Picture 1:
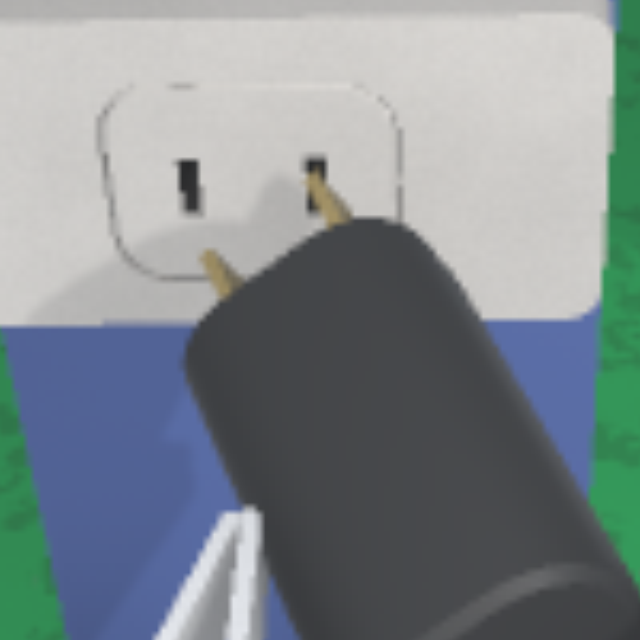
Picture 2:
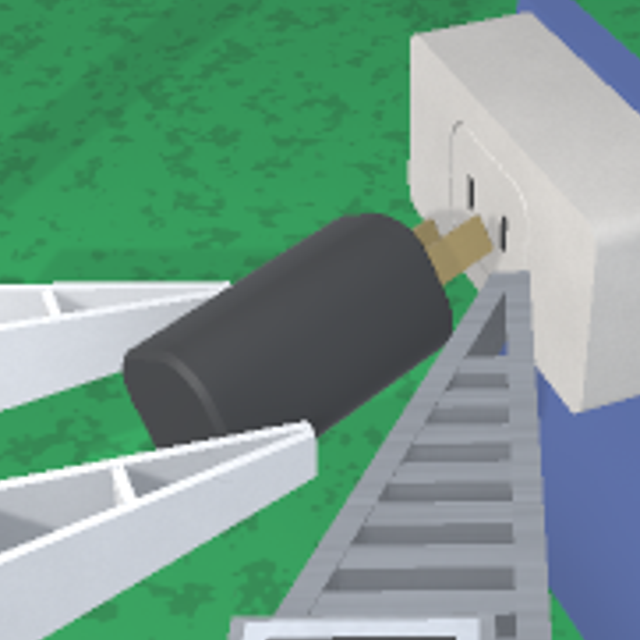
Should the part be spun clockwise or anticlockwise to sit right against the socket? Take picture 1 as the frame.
clockwise
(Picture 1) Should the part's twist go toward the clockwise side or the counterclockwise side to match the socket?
clockwise
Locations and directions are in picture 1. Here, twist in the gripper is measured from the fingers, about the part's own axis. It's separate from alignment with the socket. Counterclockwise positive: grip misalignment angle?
+28°
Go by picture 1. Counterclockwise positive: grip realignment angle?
-28°
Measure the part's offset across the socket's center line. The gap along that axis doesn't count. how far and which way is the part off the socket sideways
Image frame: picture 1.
2 mm right
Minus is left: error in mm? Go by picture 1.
2 mm
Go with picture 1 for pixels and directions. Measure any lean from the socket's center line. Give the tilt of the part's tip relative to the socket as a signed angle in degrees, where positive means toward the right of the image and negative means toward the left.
-22°
